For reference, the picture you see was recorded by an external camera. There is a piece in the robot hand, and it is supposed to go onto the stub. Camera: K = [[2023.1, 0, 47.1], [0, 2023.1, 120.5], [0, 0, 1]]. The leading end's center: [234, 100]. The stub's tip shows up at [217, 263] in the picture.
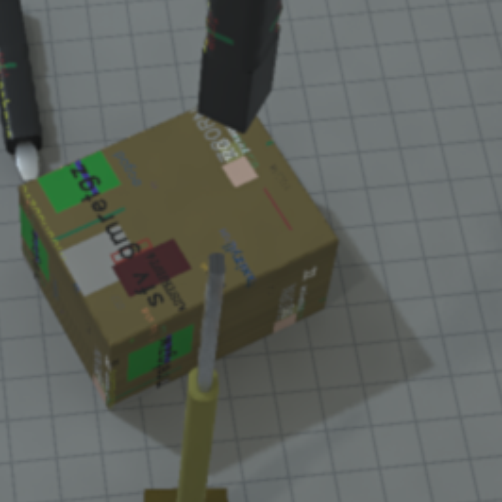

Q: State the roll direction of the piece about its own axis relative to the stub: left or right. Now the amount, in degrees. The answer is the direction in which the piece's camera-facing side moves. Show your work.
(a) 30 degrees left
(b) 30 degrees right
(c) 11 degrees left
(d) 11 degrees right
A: Across its leading end, its midline runs from [210, 89] to [258, 112]
Matched to the stub, that would run from [207, 101] to [261, 100]
So it's rolled about 30° left
So: a
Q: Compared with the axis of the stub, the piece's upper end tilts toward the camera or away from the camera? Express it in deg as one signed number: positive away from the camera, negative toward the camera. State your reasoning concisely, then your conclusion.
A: If it were straight, the piece would be seen about 33° from end-on
It's seen about 33° from end-on
Its upper end leans 33 - 33 = 0°
So: 0
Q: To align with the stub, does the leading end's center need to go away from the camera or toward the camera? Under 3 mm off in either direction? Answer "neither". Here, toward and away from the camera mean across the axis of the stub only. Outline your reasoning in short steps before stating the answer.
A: Leading end at [234, 100], stub at [217, 263]
Gap along the axis ≈ 64.0 mm
Pushed straight on, it lands at [217, 258]
Its miss has a component of 5.2 px away from the camera
Scale that way ≈ 4.06 px/mm
Offset = 5.2 / 4.06 = 1.3 mm
So: neither
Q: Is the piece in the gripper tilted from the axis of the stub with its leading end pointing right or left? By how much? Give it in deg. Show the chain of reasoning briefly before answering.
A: Leading end at [234, 100]
30 mm back along its center line: [244, 10]
If it were straight, that would be at [244, 10]
The difference has a component of 0.0 px right
At about 5.64 px/mm, that's 0.0 / 5.64 = 0.0 mm
Its upper end leans asin(0.0 / 30) = 0° that way
So: 0 degrees
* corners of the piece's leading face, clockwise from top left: [224, 66], [273, 88], [244, 135], [195, 113]
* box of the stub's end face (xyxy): [208, 253, 225, 274]
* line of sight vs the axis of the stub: 28 degrees
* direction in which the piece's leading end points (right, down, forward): [0.02, 0.53, 0.85]
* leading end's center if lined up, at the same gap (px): [234, 106]
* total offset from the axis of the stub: 1.3 mm
